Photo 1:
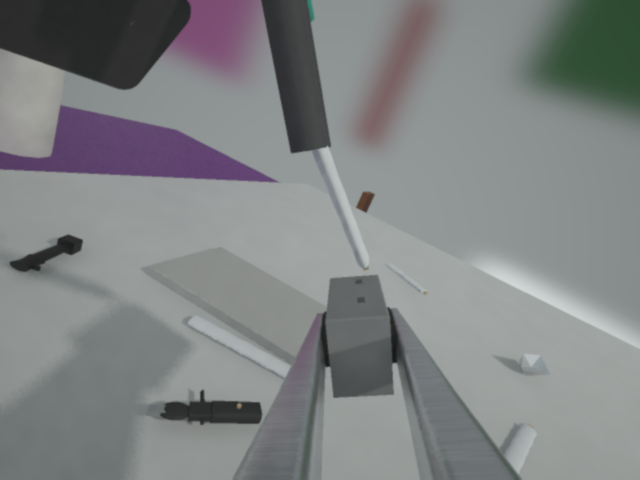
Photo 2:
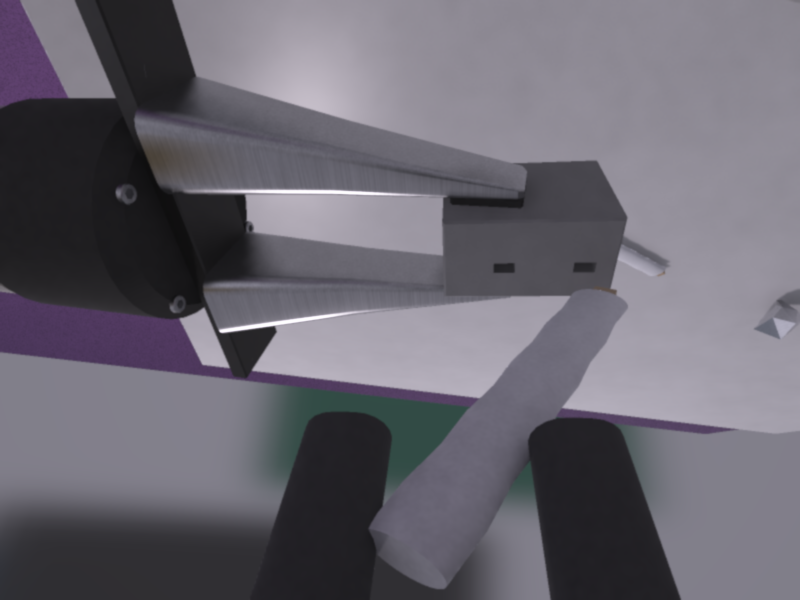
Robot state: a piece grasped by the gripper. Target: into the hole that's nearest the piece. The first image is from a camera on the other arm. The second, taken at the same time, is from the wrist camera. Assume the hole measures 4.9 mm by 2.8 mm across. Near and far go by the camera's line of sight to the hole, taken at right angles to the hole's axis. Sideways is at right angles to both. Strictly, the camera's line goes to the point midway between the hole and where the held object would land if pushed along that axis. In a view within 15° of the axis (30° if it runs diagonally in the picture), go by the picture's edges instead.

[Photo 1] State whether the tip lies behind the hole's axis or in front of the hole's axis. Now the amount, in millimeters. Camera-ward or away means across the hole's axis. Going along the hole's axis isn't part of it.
behind, 4 mm
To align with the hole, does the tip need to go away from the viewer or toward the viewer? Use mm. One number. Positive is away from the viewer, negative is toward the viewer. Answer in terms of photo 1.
-4
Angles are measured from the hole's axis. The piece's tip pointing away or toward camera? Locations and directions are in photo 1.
away
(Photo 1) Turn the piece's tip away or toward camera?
toward
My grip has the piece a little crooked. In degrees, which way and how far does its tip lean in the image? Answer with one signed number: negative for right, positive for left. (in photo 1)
-11.7°
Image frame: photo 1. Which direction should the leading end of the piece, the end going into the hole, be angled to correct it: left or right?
left
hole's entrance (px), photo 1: (358, 281)
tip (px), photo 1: (365, 266)
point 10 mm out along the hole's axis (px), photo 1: (357, 258)
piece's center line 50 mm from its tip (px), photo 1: (328, 171)
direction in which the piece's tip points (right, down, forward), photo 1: [0.31, 0.67, 0.67]
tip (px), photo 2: (605, 292)
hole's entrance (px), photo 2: (584, 267)
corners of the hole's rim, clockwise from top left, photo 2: (574, 262), (596, 262), (594, 272), (572, 272)
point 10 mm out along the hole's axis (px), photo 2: (594, 294)
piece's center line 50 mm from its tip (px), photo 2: (514, 411)
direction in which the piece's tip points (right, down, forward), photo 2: [0.58, -0.36, 0.73]
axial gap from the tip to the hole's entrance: 5 mm
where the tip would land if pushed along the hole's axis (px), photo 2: (600, 279)
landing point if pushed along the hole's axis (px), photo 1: (366, 277)
